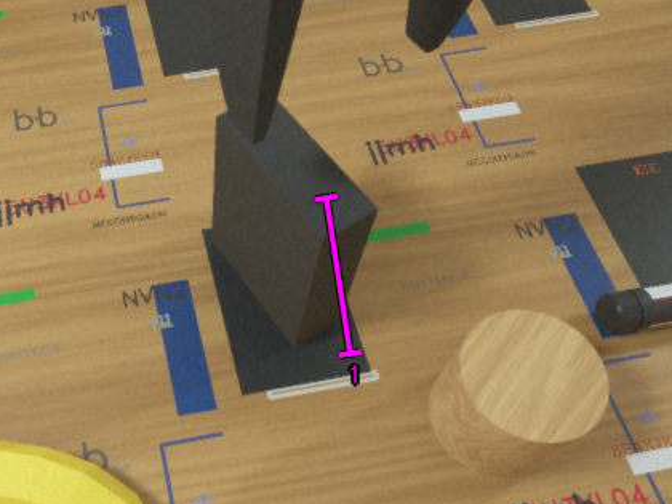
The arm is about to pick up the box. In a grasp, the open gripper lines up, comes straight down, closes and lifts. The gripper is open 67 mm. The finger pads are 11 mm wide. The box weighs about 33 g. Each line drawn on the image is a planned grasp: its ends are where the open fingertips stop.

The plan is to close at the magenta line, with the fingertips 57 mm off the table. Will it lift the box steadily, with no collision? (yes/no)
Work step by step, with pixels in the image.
Open fingertips: (326, 197) and (350, 353)
Way in: a finger hits the box at (327, 154).
Answer: no
